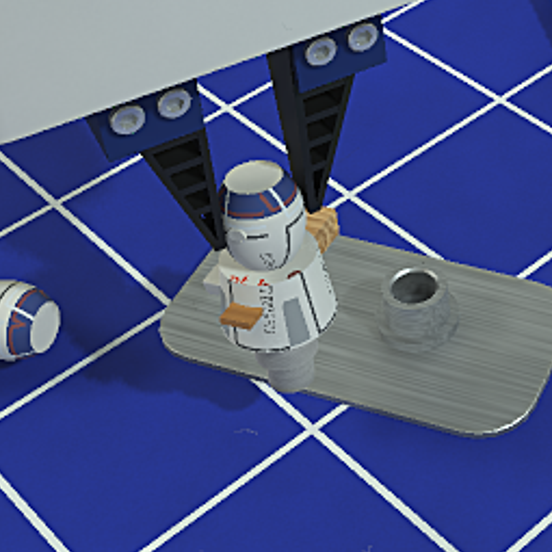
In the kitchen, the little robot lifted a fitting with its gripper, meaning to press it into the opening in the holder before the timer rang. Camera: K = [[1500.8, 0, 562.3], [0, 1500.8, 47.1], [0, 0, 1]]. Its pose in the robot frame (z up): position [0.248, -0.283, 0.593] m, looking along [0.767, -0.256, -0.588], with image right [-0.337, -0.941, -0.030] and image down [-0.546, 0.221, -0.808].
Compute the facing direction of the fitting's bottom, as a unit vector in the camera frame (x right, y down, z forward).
[0.05, 0.86, 0.51]

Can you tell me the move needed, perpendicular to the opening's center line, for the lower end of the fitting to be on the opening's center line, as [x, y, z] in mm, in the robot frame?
[18.3, -30.7, 0.0]

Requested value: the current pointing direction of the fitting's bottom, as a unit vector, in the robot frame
[-0.10, 0.01, -1.00]

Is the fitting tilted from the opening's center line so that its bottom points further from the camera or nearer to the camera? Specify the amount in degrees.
Nearer, 5.7 deg

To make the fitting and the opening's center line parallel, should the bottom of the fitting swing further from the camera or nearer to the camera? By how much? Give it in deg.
Further, 5.7 deg

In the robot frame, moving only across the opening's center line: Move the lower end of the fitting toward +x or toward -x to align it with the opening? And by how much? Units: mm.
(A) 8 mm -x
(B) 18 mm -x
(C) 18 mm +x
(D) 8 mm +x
C

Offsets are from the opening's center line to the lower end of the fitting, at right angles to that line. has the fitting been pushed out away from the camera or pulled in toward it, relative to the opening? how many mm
pulled in toward the camera, 22 mm

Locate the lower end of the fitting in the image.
(292, 377)

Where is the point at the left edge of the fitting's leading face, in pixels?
(269, 381)

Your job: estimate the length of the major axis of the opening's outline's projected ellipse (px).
46 px

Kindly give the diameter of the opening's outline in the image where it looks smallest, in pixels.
32 px

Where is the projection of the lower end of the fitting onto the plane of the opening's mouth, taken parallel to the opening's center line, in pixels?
(293, 383)

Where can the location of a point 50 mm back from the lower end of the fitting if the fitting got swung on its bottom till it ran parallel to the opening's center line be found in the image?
(255, 194)

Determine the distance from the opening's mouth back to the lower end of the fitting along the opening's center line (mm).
2 mm

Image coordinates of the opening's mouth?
(414, 285)
